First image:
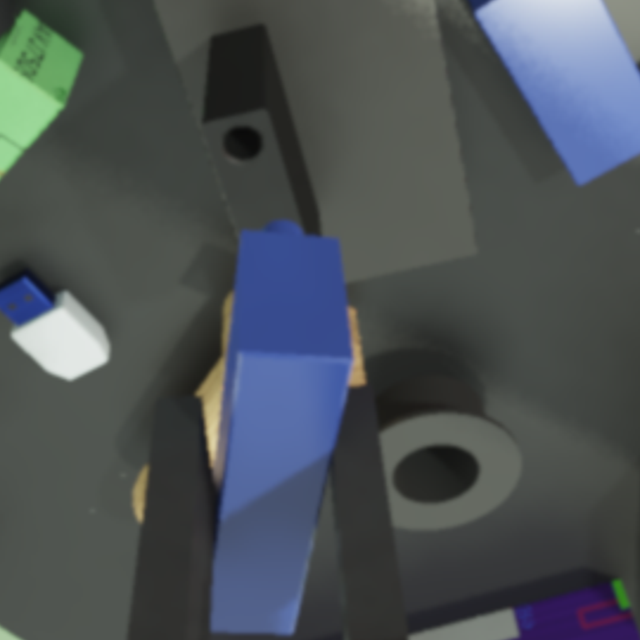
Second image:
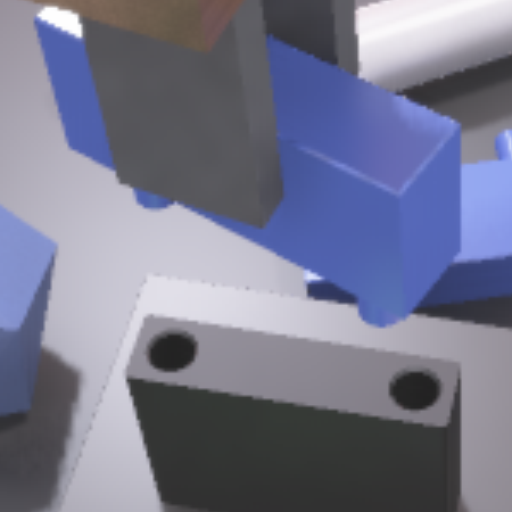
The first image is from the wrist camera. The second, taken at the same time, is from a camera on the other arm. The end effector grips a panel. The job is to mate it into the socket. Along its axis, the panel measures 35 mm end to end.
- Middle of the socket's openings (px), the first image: [270, 230]
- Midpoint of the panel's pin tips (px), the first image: [267, 331]
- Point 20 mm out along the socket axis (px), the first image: [272, 299]
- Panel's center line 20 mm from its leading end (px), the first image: [268, 426]
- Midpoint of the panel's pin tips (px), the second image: [267, 250]
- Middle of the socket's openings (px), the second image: [292, 369]
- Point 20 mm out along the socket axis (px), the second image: [281, 287]
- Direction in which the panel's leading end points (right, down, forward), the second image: [0.01, 0.59, 0.81]
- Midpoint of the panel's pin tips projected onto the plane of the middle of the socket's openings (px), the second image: [284, 371]
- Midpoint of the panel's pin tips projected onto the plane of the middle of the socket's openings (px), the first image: [265, 226]
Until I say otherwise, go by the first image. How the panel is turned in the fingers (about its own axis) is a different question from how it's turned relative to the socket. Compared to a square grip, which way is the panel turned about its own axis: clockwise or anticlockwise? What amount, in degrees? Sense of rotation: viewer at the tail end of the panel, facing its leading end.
10.3° clockwise
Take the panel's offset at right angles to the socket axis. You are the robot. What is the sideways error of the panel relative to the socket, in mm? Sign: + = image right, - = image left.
-0.9 mm
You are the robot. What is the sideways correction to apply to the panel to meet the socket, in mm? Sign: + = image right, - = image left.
+0.9 mm
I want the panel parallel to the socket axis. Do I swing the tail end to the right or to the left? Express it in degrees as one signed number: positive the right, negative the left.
0.0
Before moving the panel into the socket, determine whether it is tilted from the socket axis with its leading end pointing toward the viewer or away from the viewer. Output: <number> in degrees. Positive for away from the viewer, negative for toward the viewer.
0.0
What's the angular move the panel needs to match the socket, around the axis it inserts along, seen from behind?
21.6 degrees counterclockwise
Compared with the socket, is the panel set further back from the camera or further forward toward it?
Further forward
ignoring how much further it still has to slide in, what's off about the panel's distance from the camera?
it's too close
